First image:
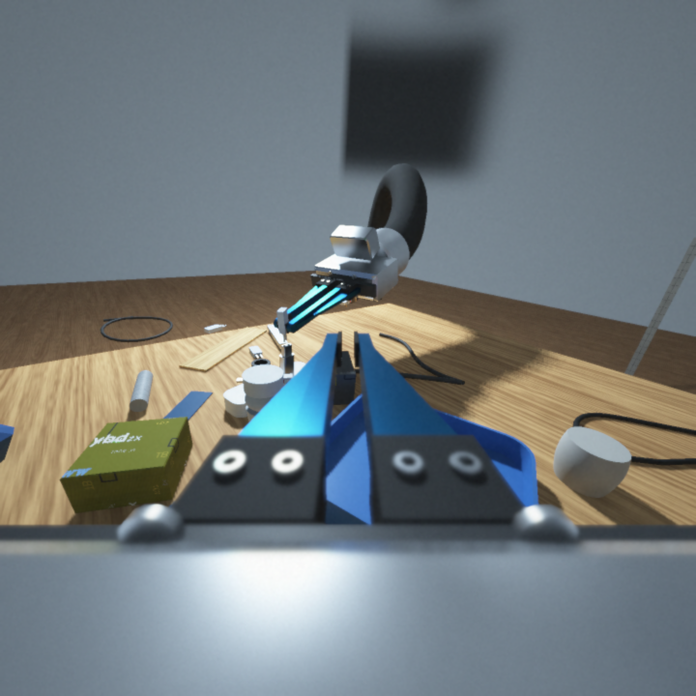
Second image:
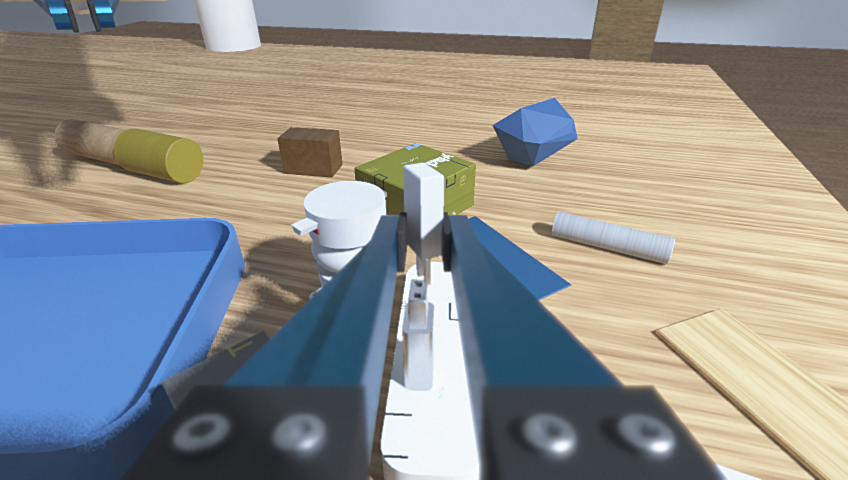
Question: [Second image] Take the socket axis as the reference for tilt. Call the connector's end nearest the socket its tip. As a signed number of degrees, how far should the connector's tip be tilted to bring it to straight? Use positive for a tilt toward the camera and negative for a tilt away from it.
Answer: -6°
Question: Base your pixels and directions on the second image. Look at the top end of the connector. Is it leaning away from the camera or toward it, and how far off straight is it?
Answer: Away from the camera, 6 degrees
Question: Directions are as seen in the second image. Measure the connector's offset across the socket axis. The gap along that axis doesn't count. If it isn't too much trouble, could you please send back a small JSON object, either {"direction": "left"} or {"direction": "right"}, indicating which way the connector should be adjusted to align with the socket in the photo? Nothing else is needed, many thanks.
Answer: {"direction": "left"}
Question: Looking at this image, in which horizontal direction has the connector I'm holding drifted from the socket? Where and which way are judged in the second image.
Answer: To the right.
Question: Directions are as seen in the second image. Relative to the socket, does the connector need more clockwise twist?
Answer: Yes.
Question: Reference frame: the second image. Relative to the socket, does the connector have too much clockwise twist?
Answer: No.
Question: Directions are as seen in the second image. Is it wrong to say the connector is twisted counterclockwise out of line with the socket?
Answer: No
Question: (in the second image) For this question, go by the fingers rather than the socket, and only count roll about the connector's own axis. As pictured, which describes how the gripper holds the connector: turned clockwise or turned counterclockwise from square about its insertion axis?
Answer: It's held turned counterclockwise from square.
